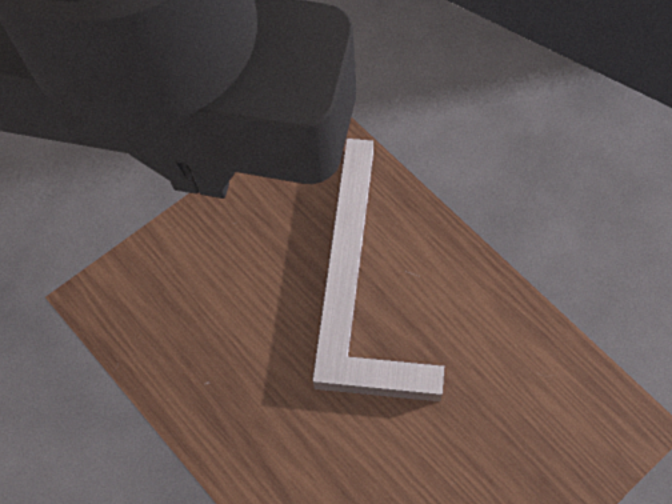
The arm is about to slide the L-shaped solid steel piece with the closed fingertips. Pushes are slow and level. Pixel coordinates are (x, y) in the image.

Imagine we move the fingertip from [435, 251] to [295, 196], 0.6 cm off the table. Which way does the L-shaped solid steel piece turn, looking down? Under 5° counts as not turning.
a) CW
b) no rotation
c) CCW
c
